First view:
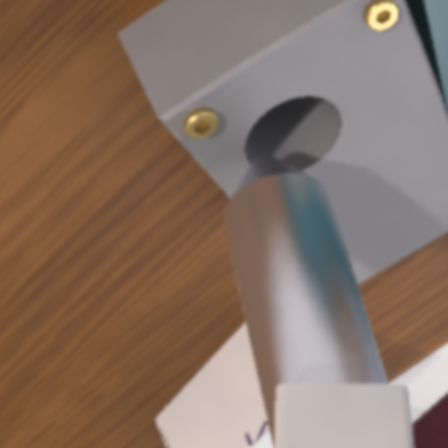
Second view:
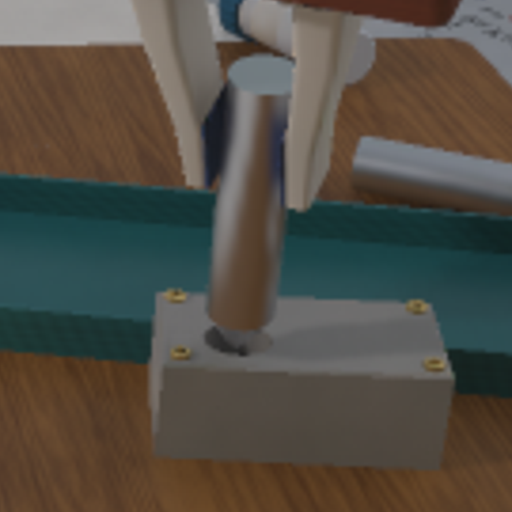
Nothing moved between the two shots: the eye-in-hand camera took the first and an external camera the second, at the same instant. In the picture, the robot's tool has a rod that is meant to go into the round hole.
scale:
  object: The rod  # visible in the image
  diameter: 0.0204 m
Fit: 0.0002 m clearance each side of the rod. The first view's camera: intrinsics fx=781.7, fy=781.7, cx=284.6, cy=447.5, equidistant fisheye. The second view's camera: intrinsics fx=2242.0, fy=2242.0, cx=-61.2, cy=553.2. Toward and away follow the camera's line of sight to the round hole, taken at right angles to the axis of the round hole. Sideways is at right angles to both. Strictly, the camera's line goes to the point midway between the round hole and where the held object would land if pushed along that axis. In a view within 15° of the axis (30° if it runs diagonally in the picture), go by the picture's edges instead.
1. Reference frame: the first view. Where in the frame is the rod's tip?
(264, 163)
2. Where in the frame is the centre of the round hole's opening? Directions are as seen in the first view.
(294, 137)
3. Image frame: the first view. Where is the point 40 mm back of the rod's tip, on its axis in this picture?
(310, 336)
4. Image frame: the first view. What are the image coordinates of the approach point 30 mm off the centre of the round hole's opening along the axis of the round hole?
(360, 244)
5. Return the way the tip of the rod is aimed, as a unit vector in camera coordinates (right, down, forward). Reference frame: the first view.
[-0.21, -0.91, 0.36]
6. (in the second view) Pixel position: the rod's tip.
(236, 342)
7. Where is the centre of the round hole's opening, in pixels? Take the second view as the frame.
(238, 339)
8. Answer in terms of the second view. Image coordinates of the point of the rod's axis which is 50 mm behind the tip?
(252, 200)
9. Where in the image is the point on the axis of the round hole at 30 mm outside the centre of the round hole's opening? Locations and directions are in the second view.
(248, 247)
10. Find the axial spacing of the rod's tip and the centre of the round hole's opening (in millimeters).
3 mm
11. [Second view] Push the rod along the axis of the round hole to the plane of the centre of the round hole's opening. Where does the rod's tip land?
(236, 351)
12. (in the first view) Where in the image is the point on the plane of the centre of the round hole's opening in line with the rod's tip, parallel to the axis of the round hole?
(259, 154)
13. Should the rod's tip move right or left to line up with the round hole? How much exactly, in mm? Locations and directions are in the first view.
right, 8 mm
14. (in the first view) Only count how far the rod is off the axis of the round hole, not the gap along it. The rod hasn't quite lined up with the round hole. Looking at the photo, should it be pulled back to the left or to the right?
It should be pulled back to the right.
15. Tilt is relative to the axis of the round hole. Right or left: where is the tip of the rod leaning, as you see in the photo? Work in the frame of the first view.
right
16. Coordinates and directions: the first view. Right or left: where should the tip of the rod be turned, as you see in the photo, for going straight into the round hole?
left
